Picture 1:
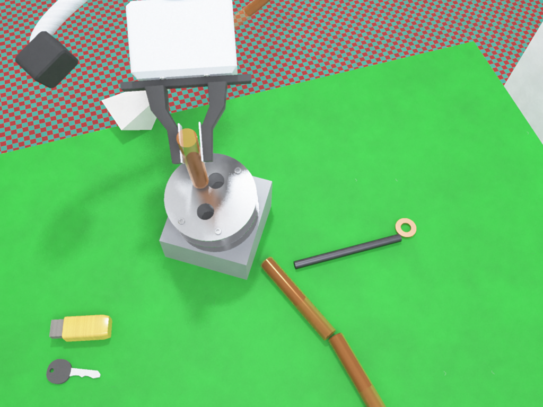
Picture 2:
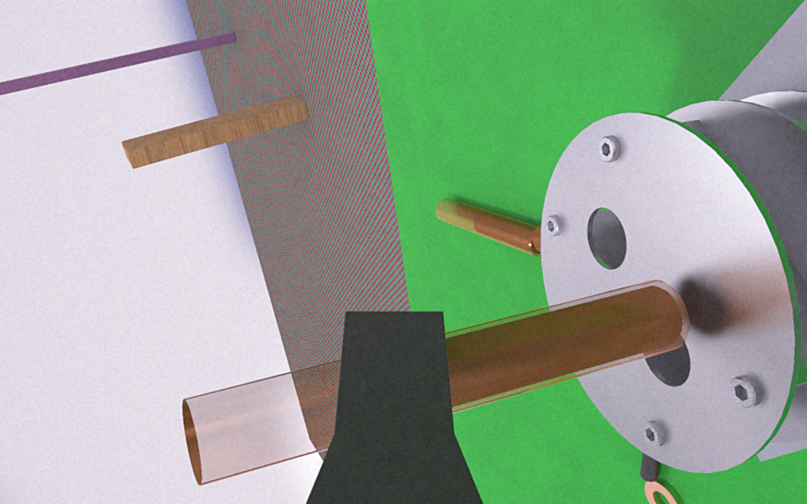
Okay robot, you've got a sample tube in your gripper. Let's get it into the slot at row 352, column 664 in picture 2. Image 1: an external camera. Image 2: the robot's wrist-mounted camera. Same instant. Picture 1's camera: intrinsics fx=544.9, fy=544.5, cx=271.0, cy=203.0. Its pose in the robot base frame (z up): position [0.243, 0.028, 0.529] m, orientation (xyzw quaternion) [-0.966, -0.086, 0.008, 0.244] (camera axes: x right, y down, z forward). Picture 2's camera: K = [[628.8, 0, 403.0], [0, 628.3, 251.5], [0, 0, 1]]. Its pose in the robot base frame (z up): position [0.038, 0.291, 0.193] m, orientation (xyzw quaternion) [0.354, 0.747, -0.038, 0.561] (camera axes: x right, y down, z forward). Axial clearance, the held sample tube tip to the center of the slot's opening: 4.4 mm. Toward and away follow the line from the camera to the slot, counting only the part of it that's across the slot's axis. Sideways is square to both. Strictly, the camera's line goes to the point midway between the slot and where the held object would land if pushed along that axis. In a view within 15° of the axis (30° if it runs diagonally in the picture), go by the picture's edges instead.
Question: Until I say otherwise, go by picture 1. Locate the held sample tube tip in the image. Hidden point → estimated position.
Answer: [200, 181]
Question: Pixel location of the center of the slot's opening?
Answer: [215, 180]
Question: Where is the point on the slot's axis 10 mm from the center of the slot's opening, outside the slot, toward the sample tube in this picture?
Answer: [214, 176]
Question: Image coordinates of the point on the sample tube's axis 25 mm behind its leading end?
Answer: [197, 171]
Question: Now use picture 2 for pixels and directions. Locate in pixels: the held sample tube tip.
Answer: [666, 313]
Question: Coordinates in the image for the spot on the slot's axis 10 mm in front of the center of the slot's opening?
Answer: [628, 362]
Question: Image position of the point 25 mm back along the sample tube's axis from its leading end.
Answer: [562, 341]
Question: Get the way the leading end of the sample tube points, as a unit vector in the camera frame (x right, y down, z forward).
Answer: [0.95, -0.20, 0.25]
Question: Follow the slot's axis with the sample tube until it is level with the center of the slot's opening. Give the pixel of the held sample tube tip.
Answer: [683, 309]
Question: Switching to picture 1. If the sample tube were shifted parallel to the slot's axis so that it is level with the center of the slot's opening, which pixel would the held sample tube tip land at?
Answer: [201, 182]
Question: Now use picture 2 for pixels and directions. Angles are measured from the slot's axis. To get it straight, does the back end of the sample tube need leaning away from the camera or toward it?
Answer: Toward the camera
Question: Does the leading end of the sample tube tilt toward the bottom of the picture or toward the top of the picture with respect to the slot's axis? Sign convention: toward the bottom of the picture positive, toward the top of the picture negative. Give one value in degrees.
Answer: 0
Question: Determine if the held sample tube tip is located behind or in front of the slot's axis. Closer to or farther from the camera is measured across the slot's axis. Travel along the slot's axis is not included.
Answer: in front
